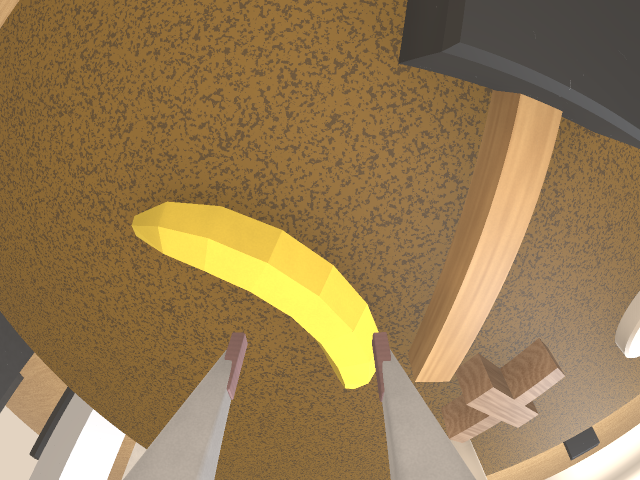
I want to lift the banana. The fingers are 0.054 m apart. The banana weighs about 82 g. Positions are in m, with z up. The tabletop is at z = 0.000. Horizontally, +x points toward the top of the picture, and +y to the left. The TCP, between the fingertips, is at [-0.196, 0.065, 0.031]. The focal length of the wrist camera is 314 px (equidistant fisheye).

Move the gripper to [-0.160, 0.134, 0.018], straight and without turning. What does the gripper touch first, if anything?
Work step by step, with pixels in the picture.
Path of the gripper's tip: [308, 339] to [153, 248]
Height above the table: 0.031 m to 0.018 m
After 0.022 m, a finger hits the banana at [328, 308].
Answer: The banana
